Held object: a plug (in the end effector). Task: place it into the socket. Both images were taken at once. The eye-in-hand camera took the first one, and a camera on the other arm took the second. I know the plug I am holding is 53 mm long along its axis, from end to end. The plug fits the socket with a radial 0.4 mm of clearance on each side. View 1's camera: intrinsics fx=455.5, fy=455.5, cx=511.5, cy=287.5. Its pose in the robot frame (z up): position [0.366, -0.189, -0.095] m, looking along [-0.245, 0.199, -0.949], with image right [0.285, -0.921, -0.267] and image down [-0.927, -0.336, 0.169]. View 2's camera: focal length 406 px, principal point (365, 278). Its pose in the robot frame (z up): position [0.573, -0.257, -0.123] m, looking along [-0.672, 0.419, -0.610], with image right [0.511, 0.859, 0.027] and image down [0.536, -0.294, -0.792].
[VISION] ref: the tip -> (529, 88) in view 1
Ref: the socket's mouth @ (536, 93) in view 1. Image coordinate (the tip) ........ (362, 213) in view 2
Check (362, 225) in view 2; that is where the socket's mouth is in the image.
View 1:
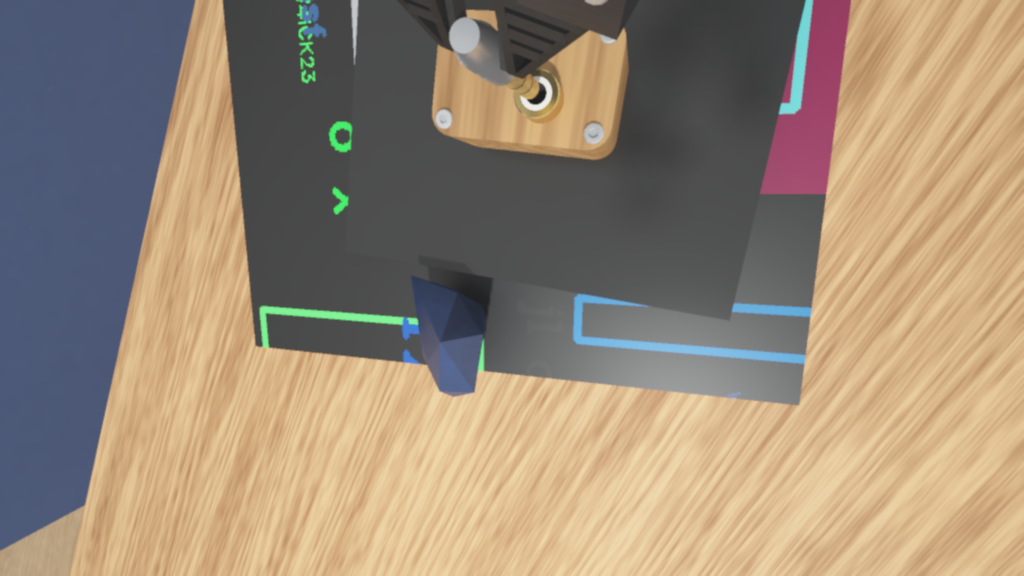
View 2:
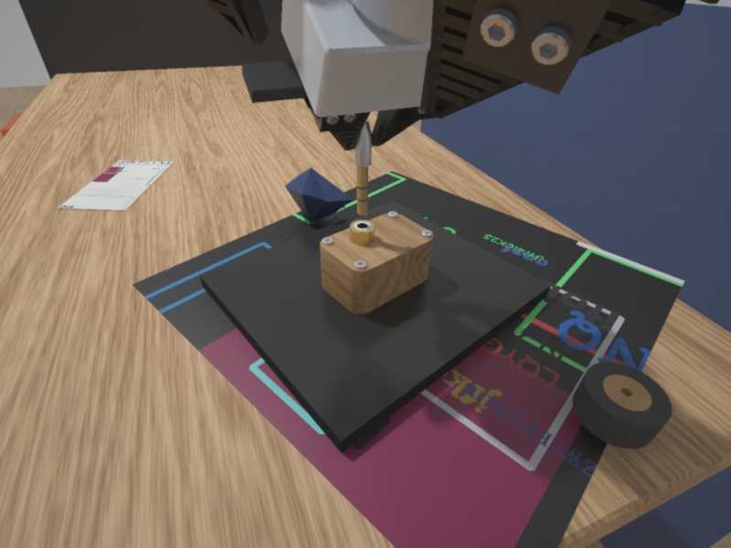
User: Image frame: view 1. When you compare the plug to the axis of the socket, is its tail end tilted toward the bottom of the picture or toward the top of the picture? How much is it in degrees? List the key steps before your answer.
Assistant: Tip at (529, 88)
50 mm back along its center line: (469, 40)
If it were straight, that would be at (472, 27)
The difference has a component of 11.9 px toward the bottom of the picture
At about 5.34 px/mm, that's 11.9 / 5.34 = 2.2 mm
Its tail end leans asin(2.2 / 50) = 3° that way, so its tip points toward the top of the picture
So: 3 degrees down
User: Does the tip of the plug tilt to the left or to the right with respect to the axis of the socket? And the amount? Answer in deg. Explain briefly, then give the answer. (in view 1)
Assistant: Tip at (529, 88)
50 mm back along its center line: (469, 40)
If it were straight, that would be at (472, 27)
The difference has a component of 3.0 px to the left
At about 4.66 px/mm, that's 3.0 / 4.66 = 0.6 mm
Its tail end leans asin(0.6 / 50) = 1° that way, so its tip points to the right
So: 1 degree right
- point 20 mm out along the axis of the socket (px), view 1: (520, 76)
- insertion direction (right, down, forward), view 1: [0.27, -0.17, 0.95]
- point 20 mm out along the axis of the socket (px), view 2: (363, 195)
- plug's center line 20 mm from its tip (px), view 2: (362, 181)
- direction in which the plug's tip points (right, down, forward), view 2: [0.00, 0.82, 0.58]
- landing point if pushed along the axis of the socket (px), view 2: (362, 225)
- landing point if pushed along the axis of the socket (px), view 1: (535, 94)
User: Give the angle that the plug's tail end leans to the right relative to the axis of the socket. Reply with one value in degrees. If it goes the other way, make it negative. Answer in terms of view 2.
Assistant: -1
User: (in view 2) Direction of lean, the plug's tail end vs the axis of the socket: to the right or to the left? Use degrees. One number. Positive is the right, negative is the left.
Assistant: -1
